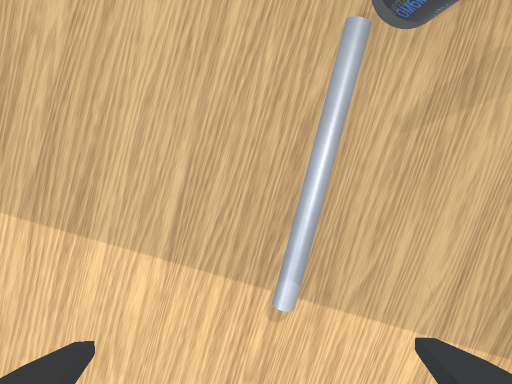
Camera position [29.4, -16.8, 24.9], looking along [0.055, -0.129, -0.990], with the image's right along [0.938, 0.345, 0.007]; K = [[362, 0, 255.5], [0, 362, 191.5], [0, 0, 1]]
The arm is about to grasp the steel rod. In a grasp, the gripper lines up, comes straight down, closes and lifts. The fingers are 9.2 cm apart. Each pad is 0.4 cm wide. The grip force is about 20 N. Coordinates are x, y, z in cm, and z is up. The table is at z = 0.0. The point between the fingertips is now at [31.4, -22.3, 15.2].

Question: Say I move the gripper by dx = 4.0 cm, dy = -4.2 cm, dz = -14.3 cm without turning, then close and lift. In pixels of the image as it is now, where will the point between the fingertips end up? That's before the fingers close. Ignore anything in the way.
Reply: [286, 301]

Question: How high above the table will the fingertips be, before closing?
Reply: 0.8 cm

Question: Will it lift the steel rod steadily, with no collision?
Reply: No.
